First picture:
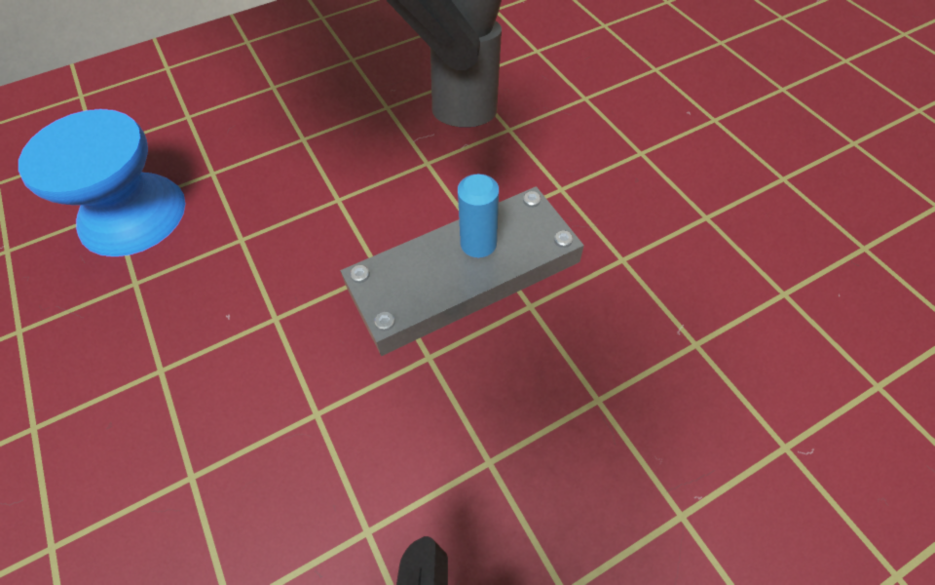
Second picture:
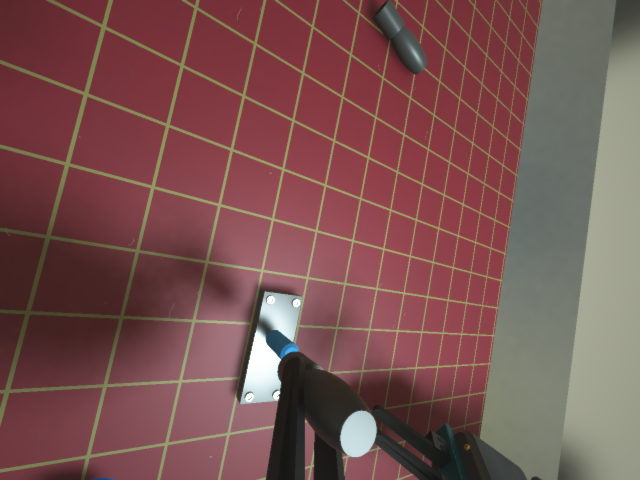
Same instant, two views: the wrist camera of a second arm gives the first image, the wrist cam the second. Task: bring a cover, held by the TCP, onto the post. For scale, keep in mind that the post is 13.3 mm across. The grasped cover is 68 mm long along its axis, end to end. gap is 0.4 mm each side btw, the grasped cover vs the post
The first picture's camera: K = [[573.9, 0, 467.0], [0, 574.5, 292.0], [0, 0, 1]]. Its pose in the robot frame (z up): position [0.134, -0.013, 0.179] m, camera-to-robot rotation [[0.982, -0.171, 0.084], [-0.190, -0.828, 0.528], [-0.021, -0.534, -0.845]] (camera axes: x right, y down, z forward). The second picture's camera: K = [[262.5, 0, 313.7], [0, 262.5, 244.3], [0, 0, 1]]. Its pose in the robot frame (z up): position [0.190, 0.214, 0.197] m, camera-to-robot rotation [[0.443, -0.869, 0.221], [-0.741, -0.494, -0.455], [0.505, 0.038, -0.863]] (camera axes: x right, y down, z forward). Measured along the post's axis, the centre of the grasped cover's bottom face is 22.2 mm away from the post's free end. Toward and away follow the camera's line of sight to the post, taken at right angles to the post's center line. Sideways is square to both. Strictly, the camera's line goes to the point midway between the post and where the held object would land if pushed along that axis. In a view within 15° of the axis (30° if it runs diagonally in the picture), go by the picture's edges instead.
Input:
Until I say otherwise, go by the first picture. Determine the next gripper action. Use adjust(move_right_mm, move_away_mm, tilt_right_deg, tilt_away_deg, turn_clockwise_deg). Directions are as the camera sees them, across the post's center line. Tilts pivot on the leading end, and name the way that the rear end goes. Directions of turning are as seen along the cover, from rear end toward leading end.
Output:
adjust(3.7, -8.7, -2, -11, 0)
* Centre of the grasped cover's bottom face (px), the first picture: x=464, y=110
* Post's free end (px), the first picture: x=478, y=185
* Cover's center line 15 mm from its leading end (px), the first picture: x=465, y=60
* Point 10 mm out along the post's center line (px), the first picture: x=477, y=162
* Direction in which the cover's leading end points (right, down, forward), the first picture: [-0.02, 0.69, 0.73]
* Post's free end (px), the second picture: x=291, y=354
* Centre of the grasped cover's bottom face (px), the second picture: x=293, y=368
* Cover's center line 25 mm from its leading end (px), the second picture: x=310, y=385
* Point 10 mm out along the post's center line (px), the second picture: x=297, y=360
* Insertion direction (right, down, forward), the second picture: [-0.50, -0.04, 0.86]
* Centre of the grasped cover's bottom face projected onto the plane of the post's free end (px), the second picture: x=278, y=353
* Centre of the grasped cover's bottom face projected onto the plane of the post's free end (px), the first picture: x=466, y=165
